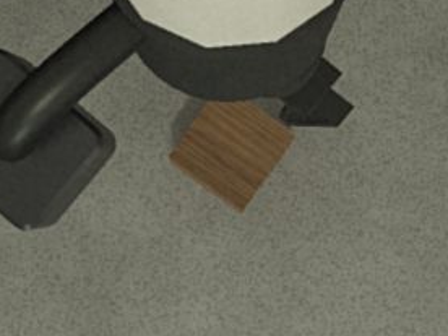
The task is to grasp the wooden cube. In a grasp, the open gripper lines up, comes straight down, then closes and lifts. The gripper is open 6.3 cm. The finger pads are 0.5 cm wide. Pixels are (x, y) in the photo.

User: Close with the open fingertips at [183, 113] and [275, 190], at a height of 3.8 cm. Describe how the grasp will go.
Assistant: It's held firmly, and lifts cleanly.
